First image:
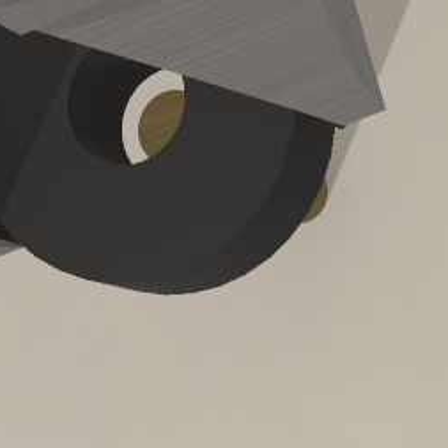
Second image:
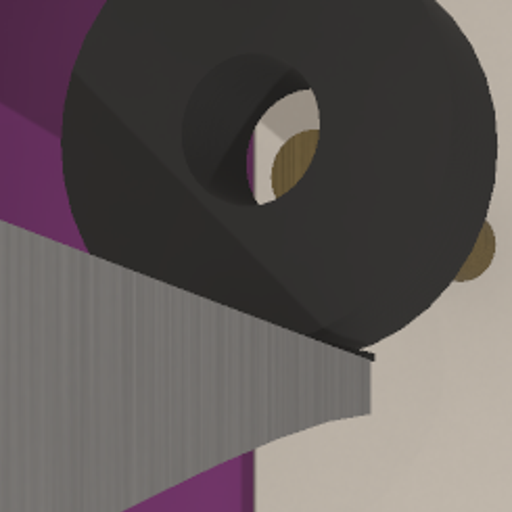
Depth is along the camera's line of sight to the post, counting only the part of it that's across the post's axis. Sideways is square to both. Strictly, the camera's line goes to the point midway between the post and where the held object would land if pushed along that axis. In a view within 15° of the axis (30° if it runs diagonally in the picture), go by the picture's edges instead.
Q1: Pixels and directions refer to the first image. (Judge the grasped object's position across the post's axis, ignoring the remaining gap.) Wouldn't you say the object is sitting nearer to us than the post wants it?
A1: Yes
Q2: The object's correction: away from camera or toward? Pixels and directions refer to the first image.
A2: Away from the camera.
